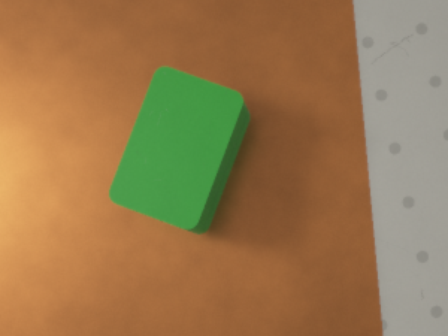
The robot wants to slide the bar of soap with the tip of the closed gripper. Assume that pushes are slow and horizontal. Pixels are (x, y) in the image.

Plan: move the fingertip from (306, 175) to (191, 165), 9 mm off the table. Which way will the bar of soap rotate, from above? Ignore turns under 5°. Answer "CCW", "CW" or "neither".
CW
